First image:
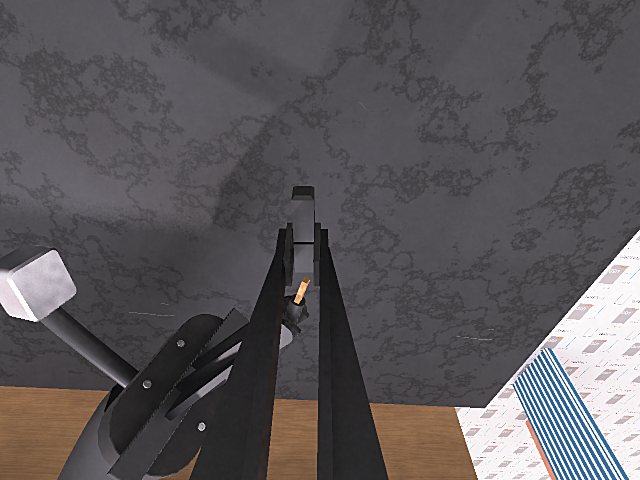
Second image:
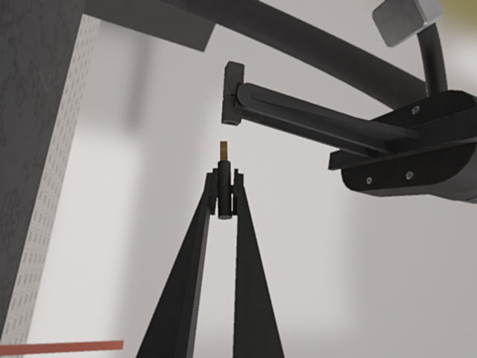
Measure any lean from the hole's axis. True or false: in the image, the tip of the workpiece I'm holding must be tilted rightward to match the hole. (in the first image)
False

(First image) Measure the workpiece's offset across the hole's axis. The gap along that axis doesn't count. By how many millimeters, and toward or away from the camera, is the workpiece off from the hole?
3.6 mm away from the camera.

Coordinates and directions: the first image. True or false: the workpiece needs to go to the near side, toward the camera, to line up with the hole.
True

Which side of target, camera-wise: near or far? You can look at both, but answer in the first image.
Far.
